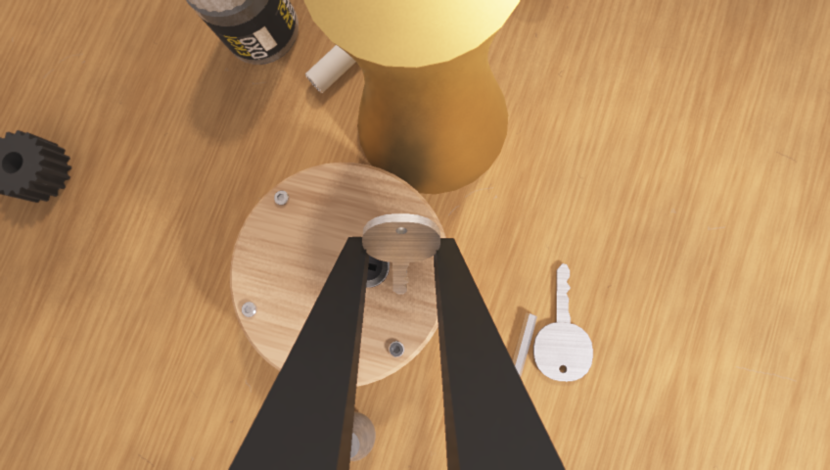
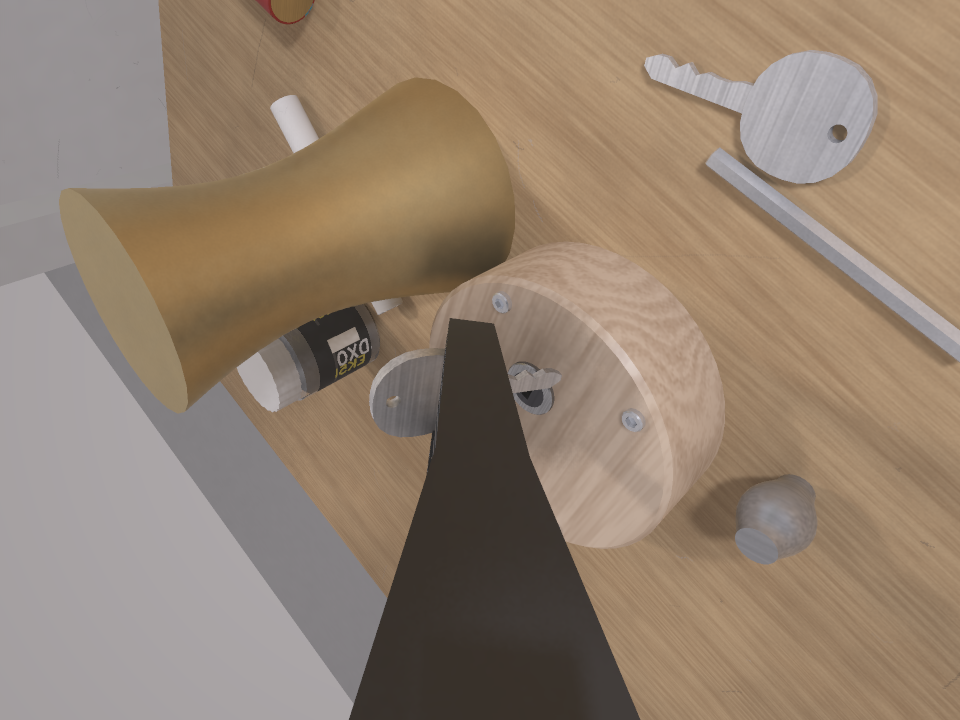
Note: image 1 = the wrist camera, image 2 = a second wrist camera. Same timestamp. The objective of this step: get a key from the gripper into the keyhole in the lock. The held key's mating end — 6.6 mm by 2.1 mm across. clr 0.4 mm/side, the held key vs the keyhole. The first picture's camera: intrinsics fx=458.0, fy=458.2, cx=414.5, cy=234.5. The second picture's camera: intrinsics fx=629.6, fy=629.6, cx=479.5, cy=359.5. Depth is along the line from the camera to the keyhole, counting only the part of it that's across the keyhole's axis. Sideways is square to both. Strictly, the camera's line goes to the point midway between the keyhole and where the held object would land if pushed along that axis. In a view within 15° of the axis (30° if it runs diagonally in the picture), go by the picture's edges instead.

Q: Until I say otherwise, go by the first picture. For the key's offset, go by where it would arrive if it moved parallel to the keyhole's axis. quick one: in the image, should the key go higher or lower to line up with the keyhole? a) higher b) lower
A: a
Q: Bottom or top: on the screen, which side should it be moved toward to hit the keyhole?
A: top
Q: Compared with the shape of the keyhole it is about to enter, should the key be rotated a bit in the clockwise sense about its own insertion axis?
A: Yes
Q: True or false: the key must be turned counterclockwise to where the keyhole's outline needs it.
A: False
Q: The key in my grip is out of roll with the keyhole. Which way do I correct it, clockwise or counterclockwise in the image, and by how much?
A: Clockwise, by 15°.
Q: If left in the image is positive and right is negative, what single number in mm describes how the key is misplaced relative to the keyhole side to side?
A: -14.8 mm
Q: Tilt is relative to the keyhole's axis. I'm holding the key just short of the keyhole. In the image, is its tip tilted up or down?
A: Down
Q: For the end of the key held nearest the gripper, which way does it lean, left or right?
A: right
